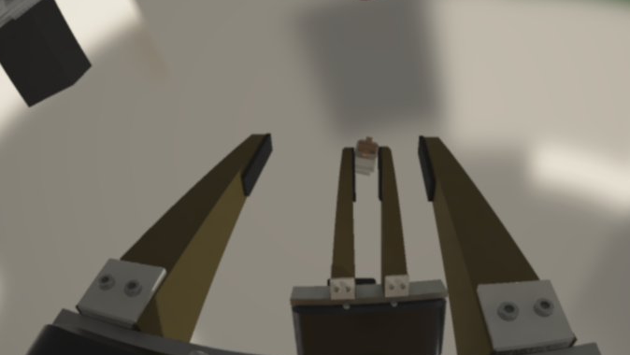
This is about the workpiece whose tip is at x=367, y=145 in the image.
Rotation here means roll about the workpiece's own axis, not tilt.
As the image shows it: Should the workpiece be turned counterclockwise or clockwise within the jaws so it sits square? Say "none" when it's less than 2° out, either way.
Counterclockwise
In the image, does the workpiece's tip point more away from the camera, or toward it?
Toward
